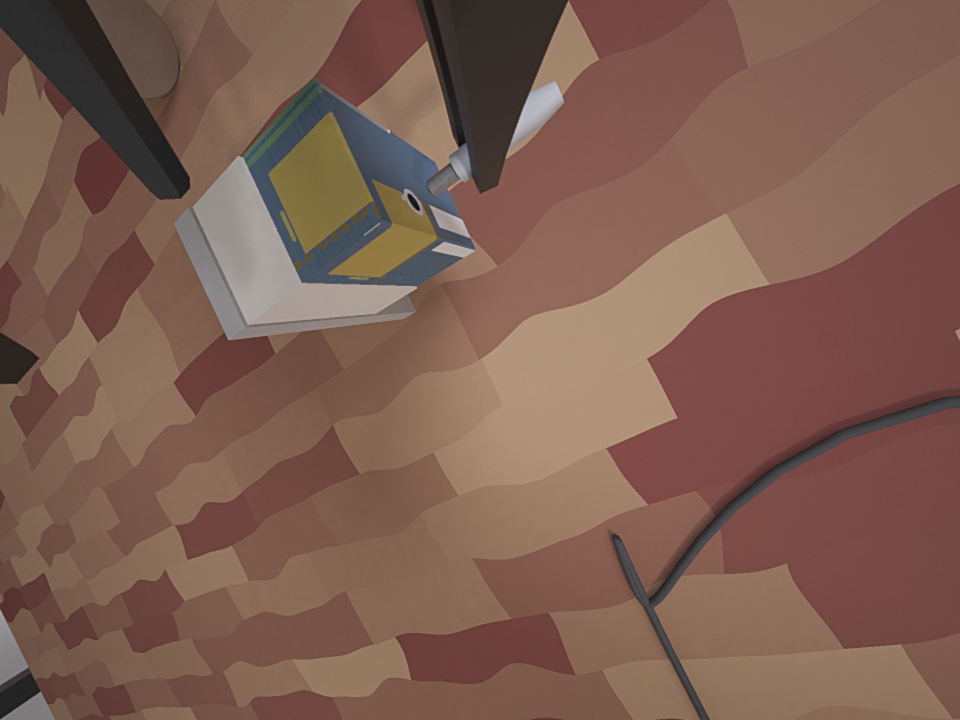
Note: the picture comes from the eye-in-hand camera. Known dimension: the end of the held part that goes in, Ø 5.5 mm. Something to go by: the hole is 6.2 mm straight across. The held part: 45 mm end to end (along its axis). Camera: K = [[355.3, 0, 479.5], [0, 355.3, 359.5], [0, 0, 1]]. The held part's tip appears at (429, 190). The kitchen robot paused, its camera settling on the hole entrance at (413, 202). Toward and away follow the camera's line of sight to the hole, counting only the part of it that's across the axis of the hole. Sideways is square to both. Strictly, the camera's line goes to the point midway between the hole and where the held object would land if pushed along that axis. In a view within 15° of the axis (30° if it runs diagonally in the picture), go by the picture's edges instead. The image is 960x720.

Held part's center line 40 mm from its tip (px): (542, 104)
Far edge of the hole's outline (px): (416, 200)
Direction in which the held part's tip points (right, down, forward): [-0.83, 0.39, 0.41]
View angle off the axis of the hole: 69°
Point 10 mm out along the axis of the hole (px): (437, 184)
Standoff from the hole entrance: 6.8 mm
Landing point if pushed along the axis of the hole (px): (413, 202)
